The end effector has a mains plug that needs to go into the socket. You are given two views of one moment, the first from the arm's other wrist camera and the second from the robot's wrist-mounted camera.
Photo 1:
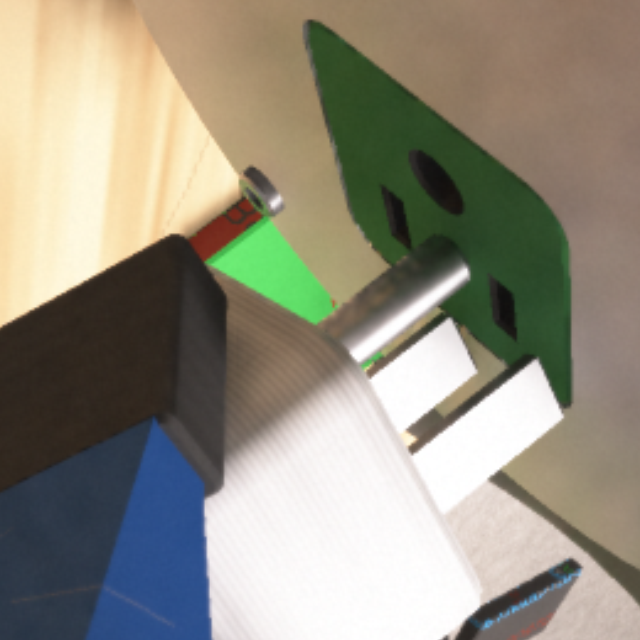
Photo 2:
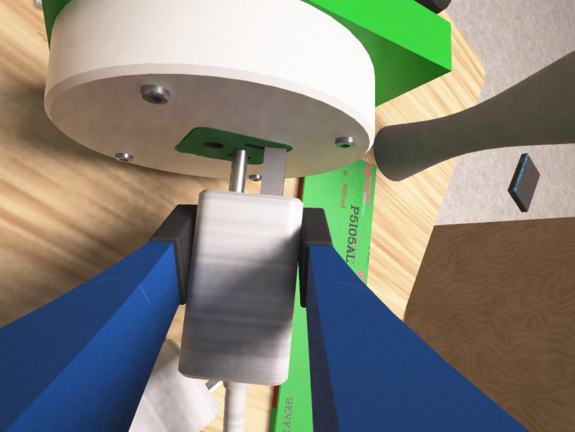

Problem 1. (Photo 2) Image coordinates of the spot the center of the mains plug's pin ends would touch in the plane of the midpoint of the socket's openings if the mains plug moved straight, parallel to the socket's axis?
(260, 150)

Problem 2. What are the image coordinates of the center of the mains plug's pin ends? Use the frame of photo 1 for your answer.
(481, 312)

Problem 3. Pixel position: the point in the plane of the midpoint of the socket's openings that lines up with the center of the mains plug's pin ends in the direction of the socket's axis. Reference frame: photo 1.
(487, 308)

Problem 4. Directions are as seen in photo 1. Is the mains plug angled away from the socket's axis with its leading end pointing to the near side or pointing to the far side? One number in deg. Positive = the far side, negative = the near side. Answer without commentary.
+1.4

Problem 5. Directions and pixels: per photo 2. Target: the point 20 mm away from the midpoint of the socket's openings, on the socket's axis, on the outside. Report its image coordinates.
(229, 213)

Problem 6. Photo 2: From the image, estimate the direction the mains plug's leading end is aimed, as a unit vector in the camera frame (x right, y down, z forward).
[0.09, -0.99, 0.10]

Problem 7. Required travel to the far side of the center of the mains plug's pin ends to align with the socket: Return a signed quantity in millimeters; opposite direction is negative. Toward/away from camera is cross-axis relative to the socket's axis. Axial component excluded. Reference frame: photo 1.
-4.6

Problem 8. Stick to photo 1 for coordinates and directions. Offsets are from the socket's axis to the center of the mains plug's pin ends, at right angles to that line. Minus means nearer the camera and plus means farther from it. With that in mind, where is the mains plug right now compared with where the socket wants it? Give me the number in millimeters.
+4.6 mm

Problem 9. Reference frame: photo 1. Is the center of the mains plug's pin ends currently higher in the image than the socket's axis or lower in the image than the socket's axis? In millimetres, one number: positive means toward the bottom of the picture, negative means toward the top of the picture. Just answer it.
+7.2

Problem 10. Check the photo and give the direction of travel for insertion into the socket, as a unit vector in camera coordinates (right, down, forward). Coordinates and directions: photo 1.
[0.75, -0.66, 0.07]

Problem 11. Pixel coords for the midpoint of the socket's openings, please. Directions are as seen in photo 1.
(443, 227)

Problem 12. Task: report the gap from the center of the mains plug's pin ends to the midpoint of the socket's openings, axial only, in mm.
0.6 mm

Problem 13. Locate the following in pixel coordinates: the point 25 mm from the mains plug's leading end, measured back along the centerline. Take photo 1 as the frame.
(243, 498)

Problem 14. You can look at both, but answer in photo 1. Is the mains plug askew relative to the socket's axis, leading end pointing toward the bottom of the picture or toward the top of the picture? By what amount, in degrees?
Down, 3.3°

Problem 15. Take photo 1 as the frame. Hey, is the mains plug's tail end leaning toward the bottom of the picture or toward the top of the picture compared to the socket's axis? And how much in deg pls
Up, 3.3°

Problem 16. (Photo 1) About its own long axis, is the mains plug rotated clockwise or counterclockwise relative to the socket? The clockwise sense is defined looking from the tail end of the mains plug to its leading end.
Counterclockwise

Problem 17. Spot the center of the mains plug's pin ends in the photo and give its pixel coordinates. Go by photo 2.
(259, 152)

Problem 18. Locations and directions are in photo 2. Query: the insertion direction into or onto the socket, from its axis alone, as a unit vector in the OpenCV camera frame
[0.03, -0.99, 0.11]

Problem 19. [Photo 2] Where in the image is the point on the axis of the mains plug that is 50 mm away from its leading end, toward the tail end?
(242, 317)

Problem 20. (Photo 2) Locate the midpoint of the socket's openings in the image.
(232, 149)

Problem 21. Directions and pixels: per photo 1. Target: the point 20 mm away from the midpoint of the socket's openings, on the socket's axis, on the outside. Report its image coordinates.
(253, 392)

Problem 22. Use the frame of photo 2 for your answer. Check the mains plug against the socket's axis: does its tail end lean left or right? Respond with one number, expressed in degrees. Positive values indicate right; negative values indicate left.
-3.4

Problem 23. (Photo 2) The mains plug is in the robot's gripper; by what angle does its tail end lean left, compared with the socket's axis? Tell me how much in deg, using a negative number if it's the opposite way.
+3.4

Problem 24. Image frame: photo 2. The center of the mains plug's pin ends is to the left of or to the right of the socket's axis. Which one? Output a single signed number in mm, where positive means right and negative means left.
+8.5
